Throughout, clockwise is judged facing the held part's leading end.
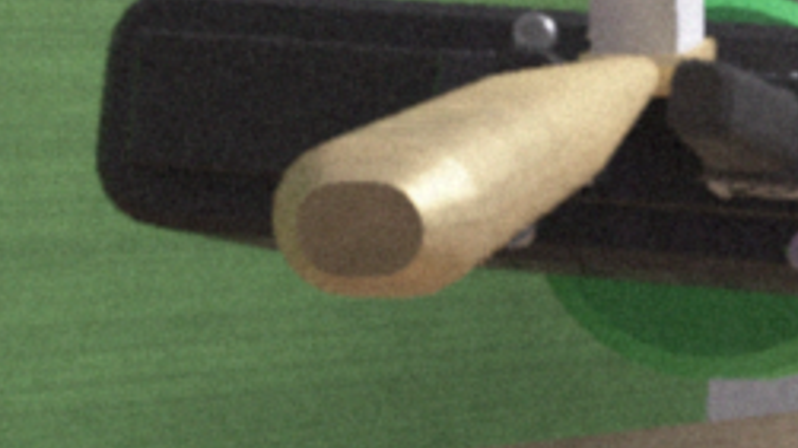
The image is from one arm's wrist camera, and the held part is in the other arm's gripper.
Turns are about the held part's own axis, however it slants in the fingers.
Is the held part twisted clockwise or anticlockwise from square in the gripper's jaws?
Anticlockwise
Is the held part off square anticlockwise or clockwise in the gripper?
Anticlockwise
